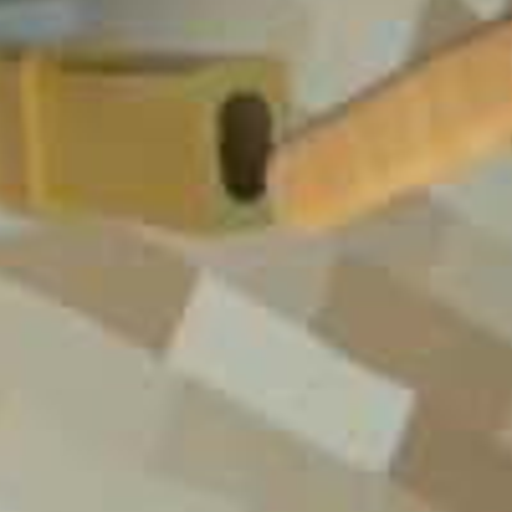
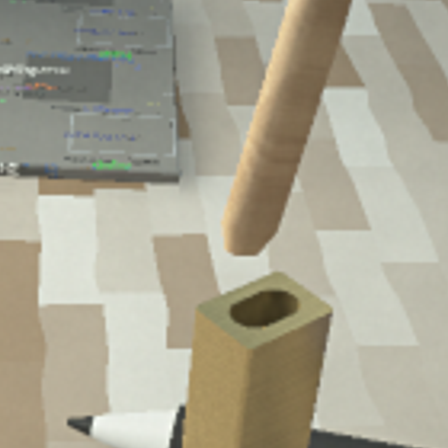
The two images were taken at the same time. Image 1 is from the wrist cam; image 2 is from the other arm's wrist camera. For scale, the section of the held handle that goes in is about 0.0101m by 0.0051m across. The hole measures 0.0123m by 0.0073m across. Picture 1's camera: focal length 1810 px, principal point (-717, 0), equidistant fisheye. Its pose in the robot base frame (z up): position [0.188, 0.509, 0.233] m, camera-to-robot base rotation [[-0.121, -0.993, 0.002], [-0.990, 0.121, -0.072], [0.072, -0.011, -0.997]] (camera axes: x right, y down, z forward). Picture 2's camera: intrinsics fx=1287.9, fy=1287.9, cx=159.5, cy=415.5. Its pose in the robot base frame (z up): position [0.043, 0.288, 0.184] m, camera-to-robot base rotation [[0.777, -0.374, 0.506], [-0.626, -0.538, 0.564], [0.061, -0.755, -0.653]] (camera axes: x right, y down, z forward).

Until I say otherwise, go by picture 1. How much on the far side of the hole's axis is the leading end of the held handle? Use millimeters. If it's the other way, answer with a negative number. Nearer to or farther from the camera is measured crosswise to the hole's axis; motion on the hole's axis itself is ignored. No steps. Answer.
-1.7
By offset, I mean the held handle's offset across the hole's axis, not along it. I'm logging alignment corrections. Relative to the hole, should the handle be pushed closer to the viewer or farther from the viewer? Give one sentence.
It should be pushed farther from the viewer.
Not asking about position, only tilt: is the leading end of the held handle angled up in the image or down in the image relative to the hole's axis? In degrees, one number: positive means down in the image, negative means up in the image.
17
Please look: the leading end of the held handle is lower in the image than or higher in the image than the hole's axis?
lower
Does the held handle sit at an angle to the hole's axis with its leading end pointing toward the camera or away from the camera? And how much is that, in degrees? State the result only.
9° away
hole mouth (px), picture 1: (245, 146)
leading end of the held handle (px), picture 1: (281, 193)
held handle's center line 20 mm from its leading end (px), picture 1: (380, 142)
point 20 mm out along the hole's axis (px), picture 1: (357, 158)
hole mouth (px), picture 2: (264, 308)
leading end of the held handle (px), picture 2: (241, 252)
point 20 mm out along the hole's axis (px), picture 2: (280, 194)
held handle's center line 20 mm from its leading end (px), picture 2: (283, 121)
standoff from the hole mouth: 10.2 mm
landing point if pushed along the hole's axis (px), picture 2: (234, 307)
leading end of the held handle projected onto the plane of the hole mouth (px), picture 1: (227, 185)
